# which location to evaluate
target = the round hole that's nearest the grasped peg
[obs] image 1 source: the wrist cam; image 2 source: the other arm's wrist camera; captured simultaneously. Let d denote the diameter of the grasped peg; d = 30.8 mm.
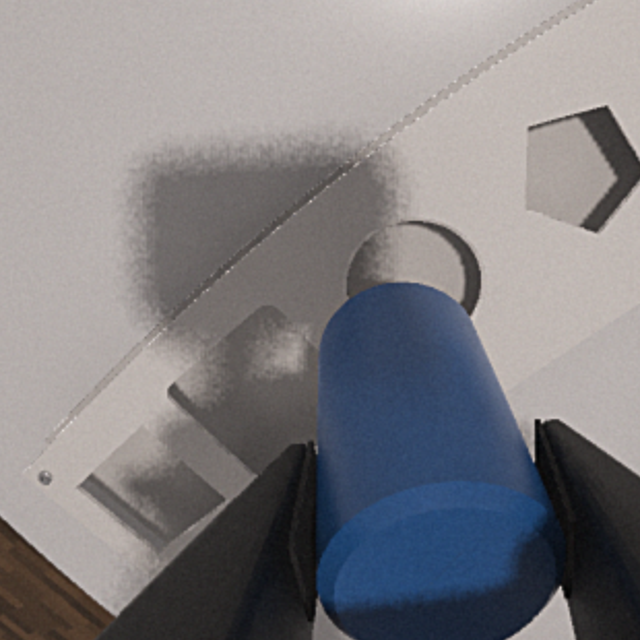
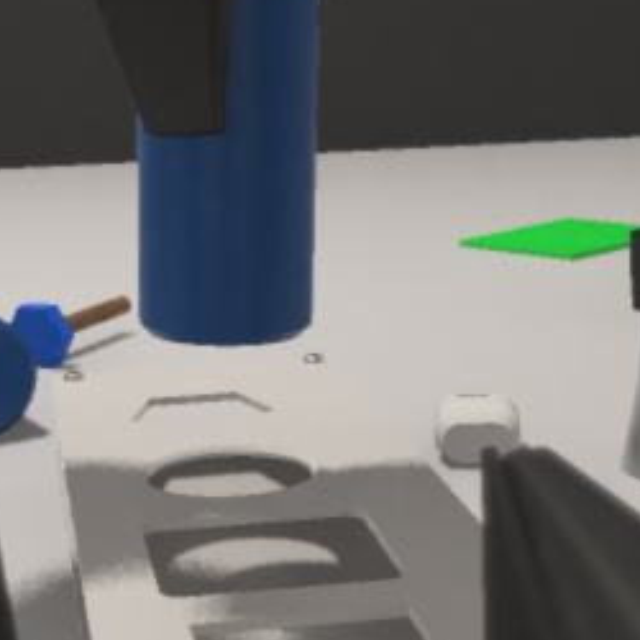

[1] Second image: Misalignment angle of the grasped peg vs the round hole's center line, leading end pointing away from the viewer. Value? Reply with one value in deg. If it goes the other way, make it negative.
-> -1
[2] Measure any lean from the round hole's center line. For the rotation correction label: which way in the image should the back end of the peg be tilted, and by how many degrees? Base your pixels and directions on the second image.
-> Left, 3°
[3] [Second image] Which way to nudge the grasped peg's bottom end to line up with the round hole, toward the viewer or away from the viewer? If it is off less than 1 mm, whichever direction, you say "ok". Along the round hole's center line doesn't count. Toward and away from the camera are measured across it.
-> Away
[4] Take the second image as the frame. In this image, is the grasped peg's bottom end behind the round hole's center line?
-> No
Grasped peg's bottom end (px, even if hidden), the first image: [398, 352]
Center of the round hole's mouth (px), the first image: [414, 287]
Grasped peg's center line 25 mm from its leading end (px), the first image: [412, 423]
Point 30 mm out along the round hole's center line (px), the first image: [425, 341]
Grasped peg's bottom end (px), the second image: [225, 332]
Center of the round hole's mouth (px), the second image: [229, 469]
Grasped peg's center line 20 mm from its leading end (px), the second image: [226, 218]
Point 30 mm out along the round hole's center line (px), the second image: [222, 309]
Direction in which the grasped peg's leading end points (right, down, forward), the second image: [0.00, 0.96, 0.29]
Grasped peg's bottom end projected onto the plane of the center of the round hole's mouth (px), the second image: [232, 478]
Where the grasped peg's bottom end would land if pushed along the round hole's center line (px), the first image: [393, 301]
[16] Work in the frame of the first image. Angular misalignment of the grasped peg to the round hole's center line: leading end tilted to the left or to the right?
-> Left
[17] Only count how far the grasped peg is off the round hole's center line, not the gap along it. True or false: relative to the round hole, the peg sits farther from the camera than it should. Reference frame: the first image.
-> True
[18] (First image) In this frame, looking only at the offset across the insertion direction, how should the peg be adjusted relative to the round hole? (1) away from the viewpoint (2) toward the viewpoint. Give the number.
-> 2
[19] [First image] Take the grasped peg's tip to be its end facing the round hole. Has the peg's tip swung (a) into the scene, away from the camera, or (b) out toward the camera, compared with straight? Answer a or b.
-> b
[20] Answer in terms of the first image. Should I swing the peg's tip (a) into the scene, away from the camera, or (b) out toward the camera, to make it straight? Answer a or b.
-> a
